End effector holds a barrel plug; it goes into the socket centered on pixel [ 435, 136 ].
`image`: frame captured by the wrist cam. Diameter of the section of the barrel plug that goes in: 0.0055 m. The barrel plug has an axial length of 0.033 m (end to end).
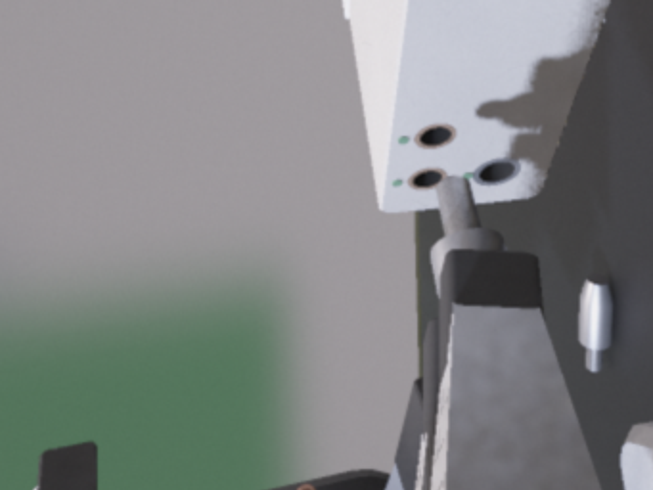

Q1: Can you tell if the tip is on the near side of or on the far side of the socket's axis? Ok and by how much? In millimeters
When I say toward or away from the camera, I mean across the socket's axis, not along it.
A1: Near side, 8 mm
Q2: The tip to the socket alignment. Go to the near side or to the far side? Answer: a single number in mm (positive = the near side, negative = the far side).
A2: -8
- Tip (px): x=452, y=182
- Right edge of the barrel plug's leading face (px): x=464, y=179
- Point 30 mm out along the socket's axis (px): x=473, y=304
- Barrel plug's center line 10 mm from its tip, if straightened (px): x=465, y=241
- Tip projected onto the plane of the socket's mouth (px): x=435, y=109
